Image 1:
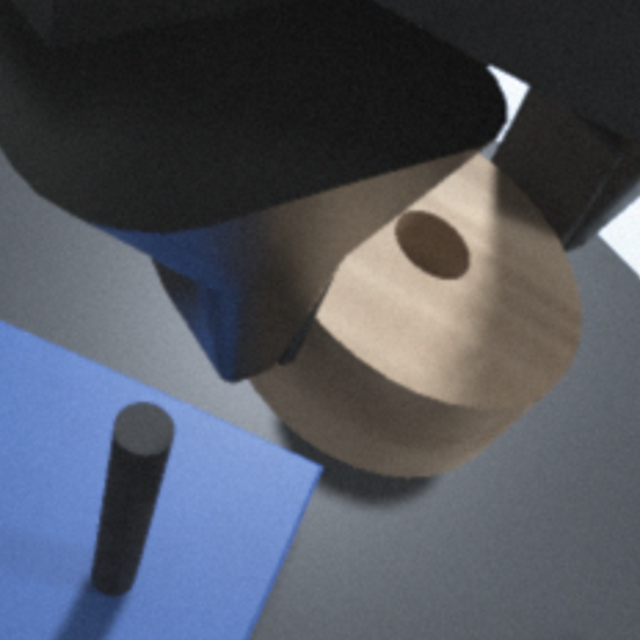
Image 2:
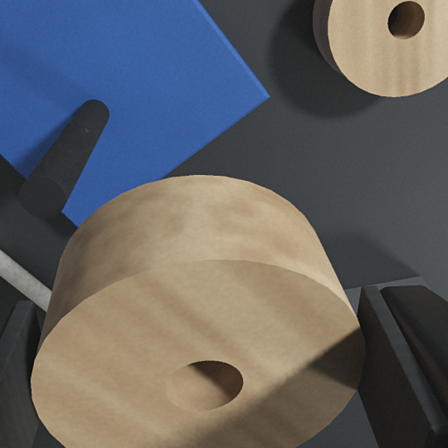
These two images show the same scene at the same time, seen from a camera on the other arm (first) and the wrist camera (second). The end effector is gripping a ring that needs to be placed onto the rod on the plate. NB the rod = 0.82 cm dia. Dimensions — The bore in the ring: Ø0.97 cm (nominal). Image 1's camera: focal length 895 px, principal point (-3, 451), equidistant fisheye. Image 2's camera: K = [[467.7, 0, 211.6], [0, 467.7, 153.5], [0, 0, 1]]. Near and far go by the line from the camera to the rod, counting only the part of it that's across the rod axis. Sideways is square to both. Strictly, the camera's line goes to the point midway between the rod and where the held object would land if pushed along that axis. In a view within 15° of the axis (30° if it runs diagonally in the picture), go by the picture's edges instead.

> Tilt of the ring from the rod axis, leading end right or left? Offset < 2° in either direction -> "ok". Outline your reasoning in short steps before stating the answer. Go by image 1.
Leading end at (373, 327)
10 mm back along its center line: (407, 279)
If it were straight, that would be at (398, 273)
The difference has a component of 11.0 px right
At about 8.49 px/mm, that's 11.0 / 8.49 = 1.3 mm
Its tail end leans asin(1.3 / 10) = 7° that way, so its leading end points left
Final answer: Left
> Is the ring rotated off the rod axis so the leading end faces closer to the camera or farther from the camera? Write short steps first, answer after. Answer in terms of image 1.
If it were straight, the ring would be seen about 44° from end-on
It's seen about 43° from end-on
Its tail end leans 44 - 43 = 1° closer to the camera, so its leading end points farther from the camera
Final answer: Farther
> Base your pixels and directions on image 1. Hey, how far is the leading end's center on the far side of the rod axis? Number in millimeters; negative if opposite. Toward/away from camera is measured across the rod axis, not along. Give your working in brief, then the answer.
Image 1: leading end at (373, 327), rod at (144, 428)
Image 2: leading end at (193, 286), rod at (42, 198)
Let g be the gap along the axis, d the offset away from image 1's camera, and s the offset to the right in image 1
s ≈ 23.4 mm
In image 1 it looks 18.0 mm out along the axis: 0.54 g + 0.83 d - 0.15 s = 18.0
In image 2 it looks 1.0 mm out along the axis: 0.53 g - 0.83 d + 0.18 s = 1.0
Solving: g = 17.1 mm, d = 14.8 mm
Final answer: +14.8
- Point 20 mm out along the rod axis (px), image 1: (162, 334)
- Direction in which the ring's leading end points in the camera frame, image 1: [-0.07, 0.43, 0.90]
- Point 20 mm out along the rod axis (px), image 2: (0, 265)
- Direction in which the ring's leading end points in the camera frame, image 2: [-0.11, -0.48, 0.87]
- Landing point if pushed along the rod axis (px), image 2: (193, 228)
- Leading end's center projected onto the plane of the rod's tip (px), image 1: (336, 403)
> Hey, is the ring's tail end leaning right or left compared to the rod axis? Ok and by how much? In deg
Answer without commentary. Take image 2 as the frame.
Right, 6°
